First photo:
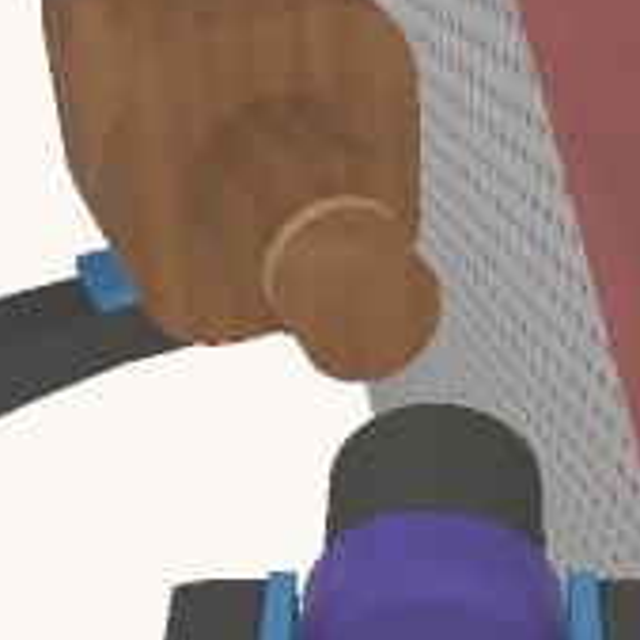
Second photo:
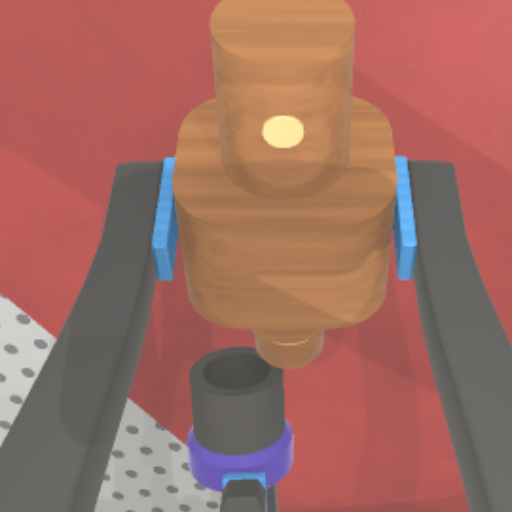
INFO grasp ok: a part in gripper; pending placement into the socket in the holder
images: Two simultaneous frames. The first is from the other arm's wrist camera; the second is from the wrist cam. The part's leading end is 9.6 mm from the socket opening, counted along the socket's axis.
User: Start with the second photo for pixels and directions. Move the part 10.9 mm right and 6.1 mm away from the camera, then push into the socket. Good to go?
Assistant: No. That move goes the wrong way. Swing the part's tail end 24.8° away from the camera, pivoting on its tip. Move the part 10.9 mm left and 6.1 mm away from the camera. Then slide it straight in.
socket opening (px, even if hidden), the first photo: [435, 488]
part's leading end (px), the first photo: [375, 322]
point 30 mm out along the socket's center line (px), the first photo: [439, 297]
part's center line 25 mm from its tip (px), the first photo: [277, 183]
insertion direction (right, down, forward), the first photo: [0.00, 0.71, -0.71]
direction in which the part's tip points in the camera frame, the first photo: [0.42, 0.65, -0.63]
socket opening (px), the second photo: [236, 370]
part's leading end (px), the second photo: [289, 341]
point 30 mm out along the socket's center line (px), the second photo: [229, 236]
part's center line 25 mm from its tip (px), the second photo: [287, 258]
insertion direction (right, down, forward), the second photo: [0.01, 0.94, 0.34]
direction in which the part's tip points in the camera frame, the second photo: [-0.01, 0.71, 0.71]
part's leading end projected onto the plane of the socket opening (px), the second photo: [290, 383]
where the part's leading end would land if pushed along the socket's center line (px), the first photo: [371, 387]

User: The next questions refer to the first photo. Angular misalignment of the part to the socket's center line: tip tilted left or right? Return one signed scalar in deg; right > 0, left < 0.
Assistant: +24.8

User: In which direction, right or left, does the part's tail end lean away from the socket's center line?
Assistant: left
